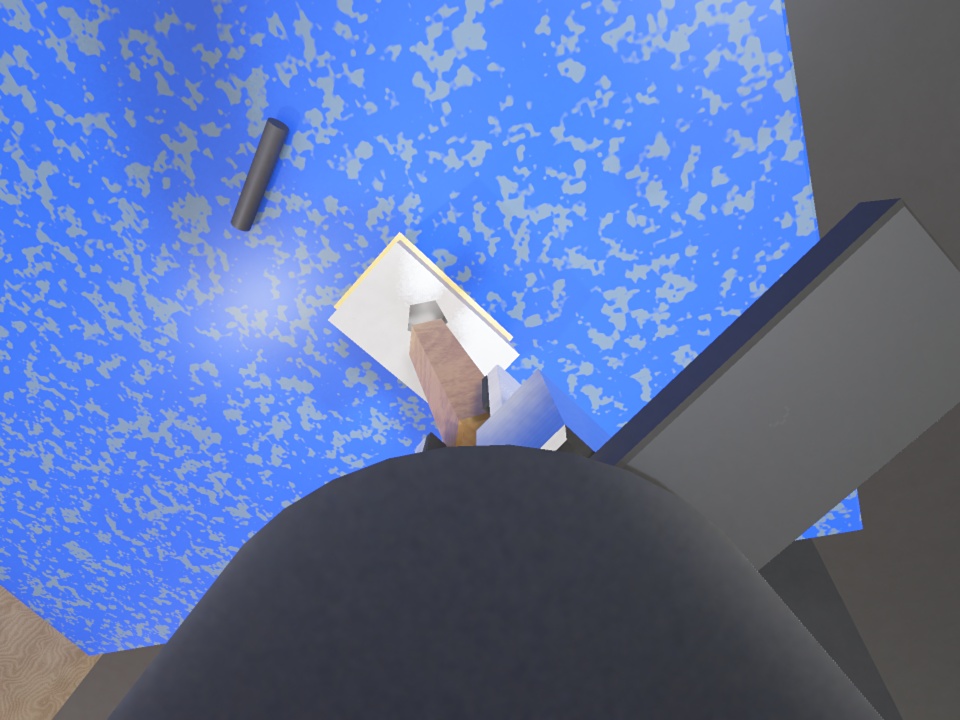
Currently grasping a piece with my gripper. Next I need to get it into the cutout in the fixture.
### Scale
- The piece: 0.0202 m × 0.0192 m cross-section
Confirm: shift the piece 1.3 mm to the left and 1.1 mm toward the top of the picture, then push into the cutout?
Not yet. Tilt the piece's tail end 8° to the left and 3° toward the top of the picture, pivoting on its leading end. Then make that move, and push it straight in.
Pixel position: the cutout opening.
(426, 319)
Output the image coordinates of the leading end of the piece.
(430, 340)
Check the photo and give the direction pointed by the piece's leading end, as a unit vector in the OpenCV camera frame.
[-0.25, -0.31, 0.92]
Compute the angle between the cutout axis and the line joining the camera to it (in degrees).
11°
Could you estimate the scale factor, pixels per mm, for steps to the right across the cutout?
2.0
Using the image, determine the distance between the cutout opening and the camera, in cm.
25.9 cm
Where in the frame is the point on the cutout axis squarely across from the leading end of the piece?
(427, 338)
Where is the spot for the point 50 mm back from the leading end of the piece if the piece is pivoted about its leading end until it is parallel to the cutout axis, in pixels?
(432, 374)
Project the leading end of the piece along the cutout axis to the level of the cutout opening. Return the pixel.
(429, 321)
